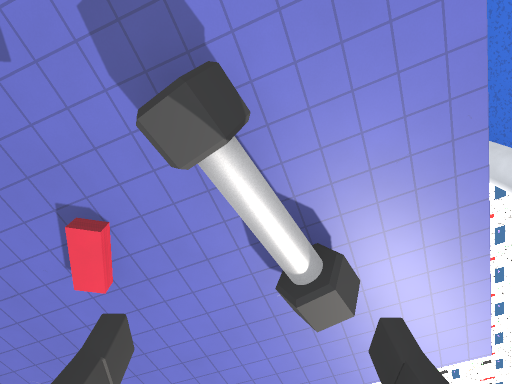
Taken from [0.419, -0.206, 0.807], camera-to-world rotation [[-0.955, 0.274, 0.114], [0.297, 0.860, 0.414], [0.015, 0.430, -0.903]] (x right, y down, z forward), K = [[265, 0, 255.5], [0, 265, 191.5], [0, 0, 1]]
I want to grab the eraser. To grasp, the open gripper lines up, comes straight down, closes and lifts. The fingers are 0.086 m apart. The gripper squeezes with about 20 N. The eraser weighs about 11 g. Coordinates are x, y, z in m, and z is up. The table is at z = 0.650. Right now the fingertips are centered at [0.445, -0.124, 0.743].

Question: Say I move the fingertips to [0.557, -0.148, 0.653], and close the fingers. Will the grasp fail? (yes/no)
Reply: no

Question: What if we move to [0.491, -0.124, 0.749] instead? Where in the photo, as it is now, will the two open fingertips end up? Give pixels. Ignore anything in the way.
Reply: [5, 375] and [250, 377]
